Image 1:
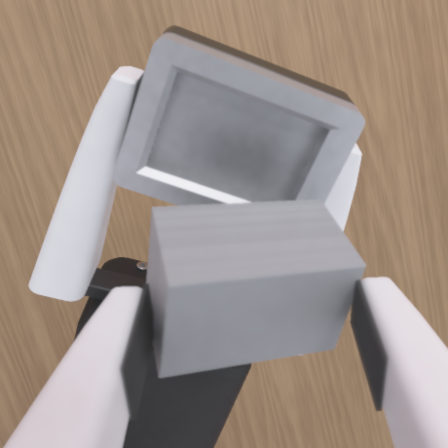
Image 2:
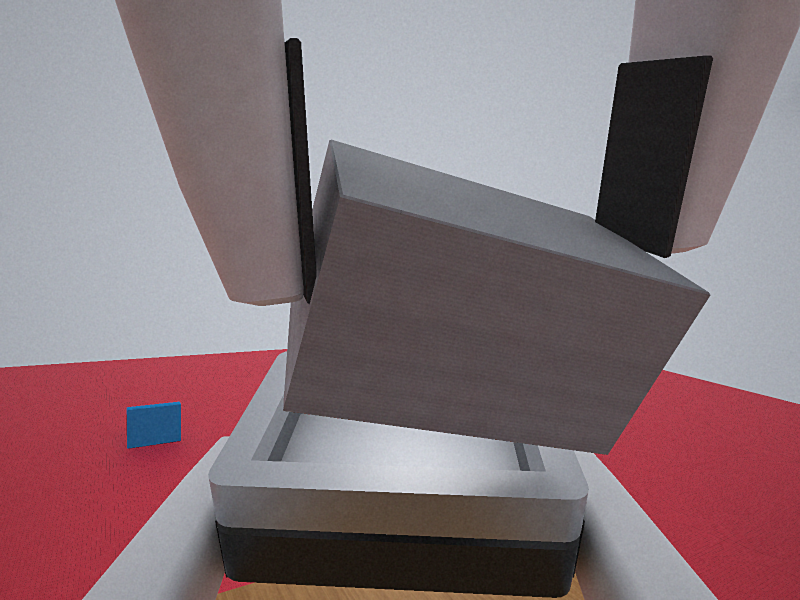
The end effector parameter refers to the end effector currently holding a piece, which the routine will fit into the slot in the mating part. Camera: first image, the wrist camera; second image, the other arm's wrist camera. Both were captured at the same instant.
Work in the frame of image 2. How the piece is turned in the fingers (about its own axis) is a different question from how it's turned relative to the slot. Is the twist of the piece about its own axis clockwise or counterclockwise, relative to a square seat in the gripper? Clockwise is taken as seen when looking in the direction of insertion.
clockwise
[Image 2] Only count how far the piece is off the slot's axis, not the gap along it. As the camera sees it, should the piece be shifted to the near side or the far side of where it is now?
the far side
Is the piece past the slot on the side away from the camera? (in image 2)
No
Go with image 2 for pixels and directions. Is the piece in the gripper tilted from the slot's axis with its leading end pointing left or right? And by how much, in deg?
18° left
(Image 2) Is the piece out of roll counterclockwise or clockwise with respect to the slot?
counterclockwise
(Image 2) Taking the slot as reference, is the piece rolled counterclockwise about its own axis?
yes
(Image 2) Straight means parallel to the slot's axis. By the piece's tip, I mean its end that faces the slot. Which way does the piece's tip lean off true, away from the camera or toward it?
Away
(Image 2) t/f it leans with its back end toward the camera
true
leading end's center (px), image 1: (233,245)
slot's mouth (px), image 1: (236,150)
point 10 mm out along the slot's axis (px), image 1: (236,165)
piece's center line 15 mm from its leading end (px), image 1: (248,285)
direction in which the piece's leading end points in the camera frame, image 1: [-0.29, -0.53, 0.80]
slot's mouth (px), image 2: (401,407)
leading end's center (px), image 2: (435,369)
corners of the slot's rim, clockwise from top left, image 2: (305,367), (506,372), (531,463), (265,453)
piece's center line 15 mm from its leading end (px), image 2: (470,284)
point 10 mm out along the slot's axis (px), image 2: (401,365)
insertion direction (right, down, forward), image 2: [0.00, 0.93, 0.37]
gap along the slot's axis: 20.1 mm
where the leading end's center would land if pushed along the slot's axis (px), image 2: (432,472)
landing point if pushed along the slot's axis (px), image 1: (233,209)
